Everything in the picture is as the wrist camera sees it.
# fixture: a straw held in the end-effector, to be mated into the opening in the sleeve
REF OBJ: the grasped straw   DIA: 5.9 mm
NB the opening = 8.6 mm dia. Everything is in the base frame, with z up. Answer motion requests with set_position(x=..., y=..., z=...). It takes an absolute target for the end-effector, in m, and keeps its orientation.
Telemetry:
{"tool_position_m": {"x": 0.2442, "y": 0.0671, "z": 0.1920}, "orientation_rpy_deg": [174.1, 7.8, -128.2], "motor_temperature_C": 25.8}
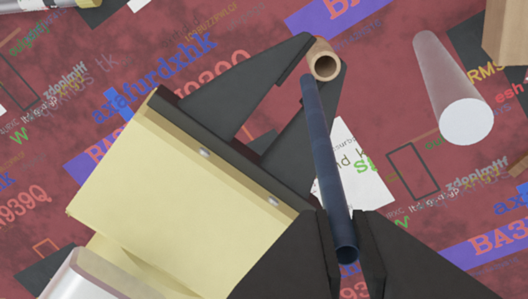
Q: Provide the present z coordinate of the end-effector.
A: 0.1920

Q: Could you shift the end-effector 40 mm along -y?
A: set_position(x=0.2442, y=0.0271, z=0.1920)
